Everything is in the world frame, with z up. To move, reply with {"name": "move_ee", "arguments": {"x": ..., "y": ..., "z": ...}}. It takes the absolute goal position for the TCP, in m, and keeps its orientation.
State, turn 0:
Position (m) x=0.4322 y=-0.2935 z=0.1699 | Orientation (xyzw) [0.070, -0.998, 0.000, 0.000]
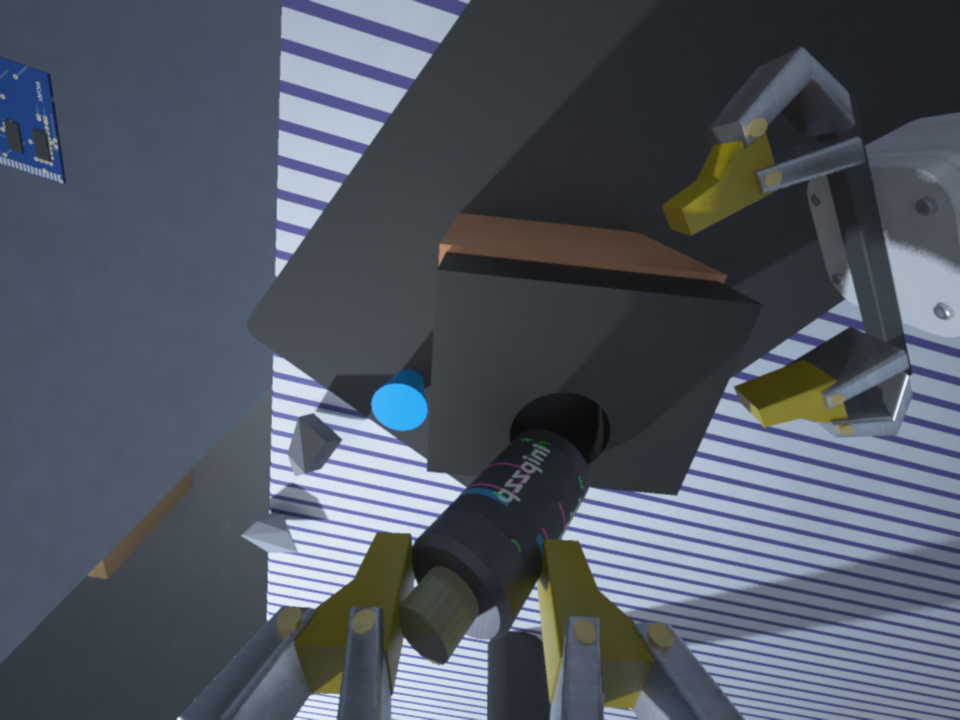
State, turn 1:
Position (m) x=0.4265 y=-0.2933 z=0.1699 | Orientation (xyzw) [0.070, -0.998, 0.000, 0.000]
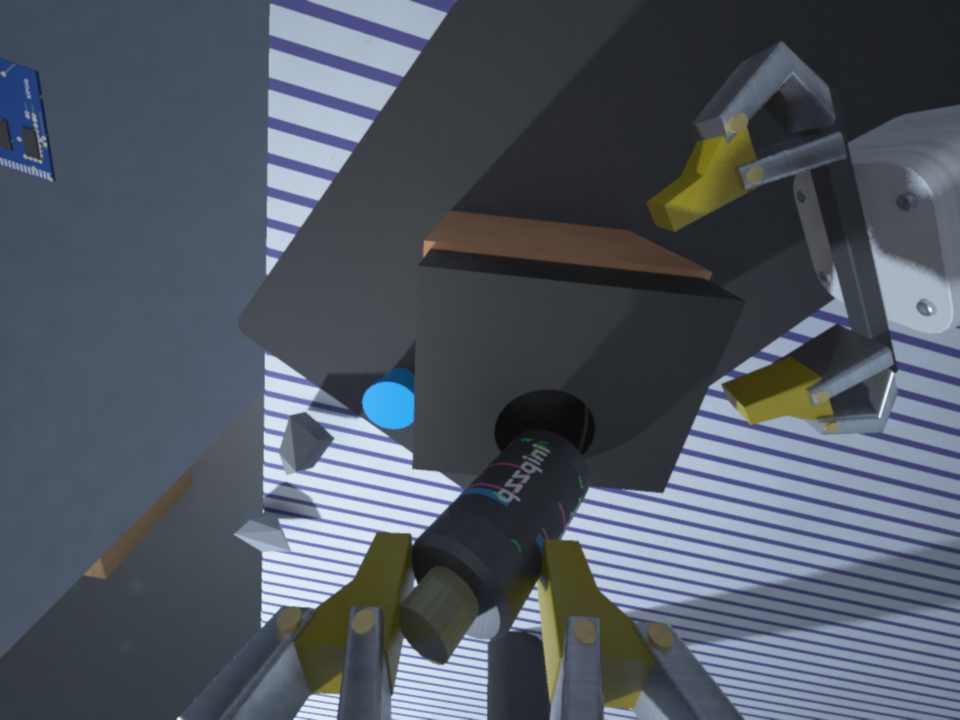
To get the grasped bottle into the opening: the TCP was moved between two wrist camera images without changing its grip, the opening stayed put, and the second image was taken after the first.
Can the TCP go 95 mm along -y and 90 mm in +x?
{"name": "move_ee", "arguments": {"x": 0.5165, "y": -0.3883, "z": 0.1699}}
